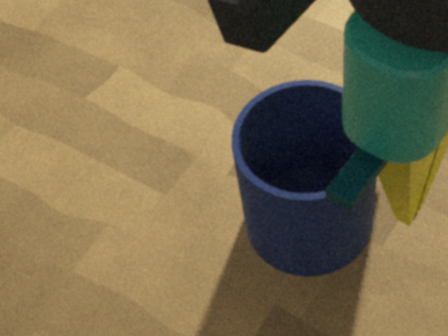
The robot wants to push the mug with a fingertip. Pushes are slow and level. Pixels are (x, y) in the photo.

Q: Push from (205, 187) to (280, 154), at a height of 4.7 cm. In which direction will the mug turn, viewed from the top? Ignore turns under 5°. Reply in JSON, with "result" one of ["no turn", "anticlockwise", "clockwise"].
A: {"result": "clockwise"}
